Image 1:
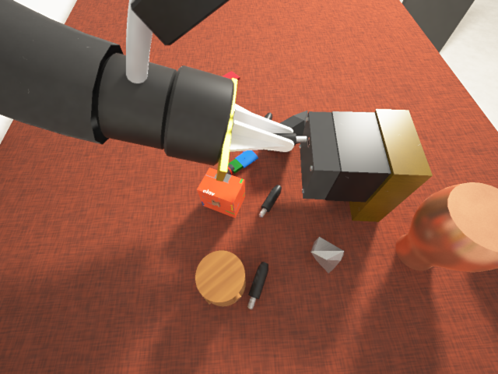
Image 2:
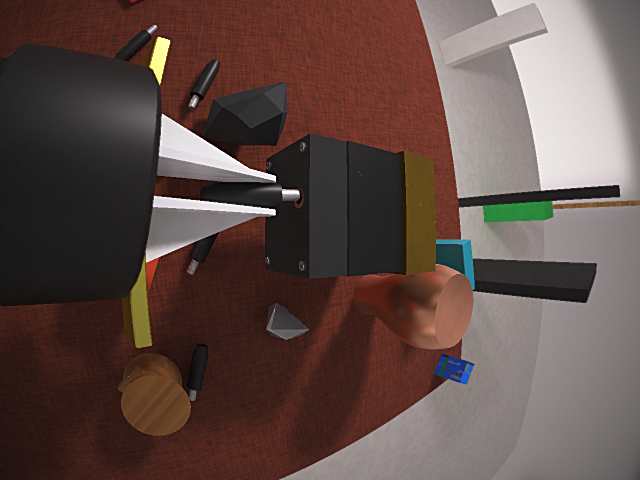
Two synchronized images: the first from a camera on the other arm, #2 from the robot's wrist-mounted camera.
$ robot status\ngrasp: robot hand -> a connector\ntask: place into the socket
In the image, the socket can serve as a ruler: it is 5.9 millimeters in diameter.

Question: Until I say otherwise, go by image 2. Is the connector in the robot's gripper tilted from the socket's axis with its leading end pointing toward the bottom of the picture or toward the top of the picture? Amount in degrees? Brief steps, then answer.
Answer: Leading end at (297, 195)
30 mm back along its center line: (236, 195)
If it were straight, that would be at (236, 190)
The difference has a component of 4.8 px toward the bottom of the picture
At about 2.35 px/mm, that's 4.8 / 2.35 = 2.0 mm
Its back end leans asin(2.0 / 30) = 4° that way, so its leading end points toward the top of the picture
So: up, 4°

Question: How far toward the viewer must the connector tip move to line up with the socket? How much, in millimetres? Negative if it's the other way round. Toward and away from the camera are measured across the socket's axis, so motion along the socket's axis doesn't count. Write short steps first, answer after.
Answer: Image 2: leading end at (297, 195), socket at (298, 198)
Image 1: leading end at (306, 139), socket at (308, 142)
Let g be the gap along the axis, d the offset away from image 2's camera, and s the offset downward in image 2
s ≈ -1.4 mm
In image 2 it looks 0.6 mm out along the axis: 0.88 g + 0.48 d = 0.6
In image 1 it looks -2.8 mm across the axis (down is positive): 0.51 d + 0.86 s = -2.8
Solving: g = 2.4 mm, d = -3.1 mm
So: -3.1

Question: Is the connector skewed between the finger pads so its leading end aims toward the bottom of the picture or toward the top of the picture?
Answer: up
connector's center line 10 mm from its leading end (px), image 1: (296, 139)
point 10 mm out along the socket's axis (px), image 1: (298, 142)
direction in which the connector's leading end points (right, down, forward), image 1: [1.00, -0.01, 0.01]
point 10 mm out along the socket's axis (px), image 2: (280, 196)
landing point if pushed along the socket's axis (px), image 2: (302, 195)
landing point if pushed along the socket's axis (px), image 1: (309, 139)
